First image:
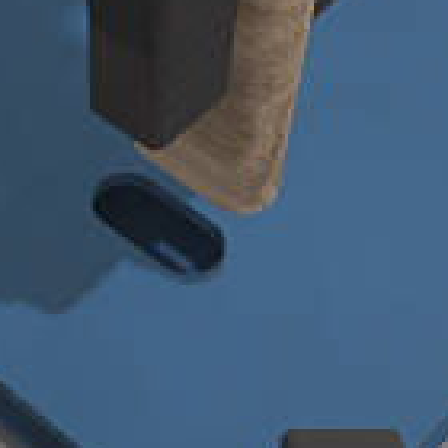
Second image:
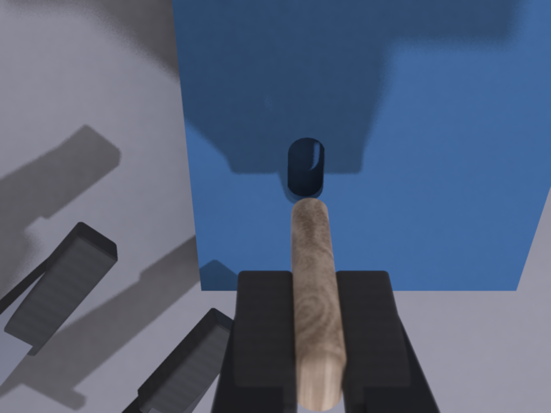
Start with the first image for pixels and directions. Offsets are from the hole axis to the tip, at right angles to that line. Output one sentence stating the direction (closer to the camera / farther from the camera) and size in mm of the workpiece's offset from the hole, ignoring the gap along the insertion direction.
The workpiece is 3 mm closer to the camera.
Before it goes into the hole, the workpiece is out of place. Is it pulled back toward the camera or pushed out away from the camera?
Pulled back
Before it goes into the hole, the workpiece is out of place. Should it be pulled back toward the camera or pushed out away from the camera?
Pushed out
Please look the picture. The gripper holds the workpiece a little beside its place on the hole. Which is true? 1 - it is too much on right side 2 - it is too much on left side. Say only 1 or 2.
1
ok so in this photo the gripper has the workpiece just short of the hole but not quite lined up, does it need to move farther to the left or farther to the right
farther to the left
